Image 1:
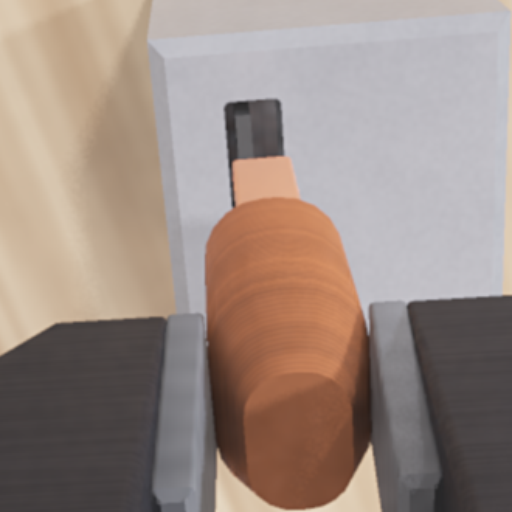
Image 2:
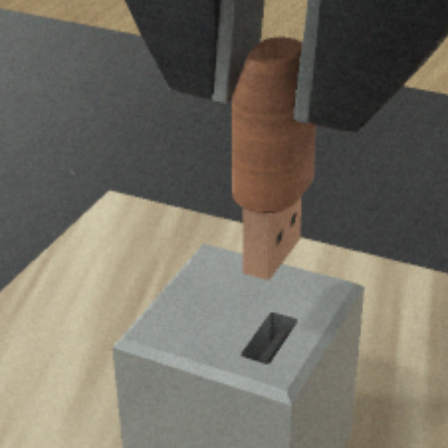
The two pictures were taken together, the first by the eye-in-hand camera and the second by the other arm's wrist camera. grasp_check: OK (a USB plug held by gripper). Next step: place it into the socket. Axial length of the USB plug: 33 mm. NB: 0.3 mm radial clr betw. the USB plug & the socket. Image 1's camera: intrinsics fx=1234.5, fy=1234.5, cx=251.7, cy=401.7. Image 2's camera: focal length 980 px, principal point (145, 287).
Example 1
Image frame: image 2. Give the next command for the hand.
It's lined up and straight, so slide it straight in.

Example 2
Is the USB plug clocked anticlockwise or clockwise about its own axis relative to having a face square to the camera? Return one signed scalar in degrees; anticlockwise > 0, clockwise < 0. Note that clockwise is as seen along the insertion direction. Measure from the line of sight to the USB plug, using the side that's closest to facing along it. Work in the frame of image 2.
-23
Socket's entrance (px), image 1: (257, 169)
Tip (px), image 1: (266, 231)
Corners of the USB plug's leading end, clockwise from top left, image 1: (232, 159), (290, 154), (298, 298), (243, 303)
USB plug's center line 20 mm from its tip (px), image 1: (283, 340)
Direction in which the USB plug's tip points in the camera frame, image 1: [-0.04, -0.47, 0.88]
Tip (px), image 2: (271, 256)
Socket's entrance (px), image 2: (269, 337)
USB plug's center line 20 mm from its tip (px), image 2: (274, 139)
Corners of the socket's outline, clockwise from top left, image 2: (271, 311), (299, 319), (268, 365), (239, 355)
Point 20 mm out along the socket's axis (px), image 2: (272, 234)
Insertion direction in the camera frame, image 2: [0.06, 0.80, 0.60]
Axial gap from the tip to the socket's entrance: 0.016 m
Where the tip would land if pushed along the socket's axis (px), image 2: (269, 337)
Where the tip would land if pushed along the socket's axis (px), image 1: (256, 169)
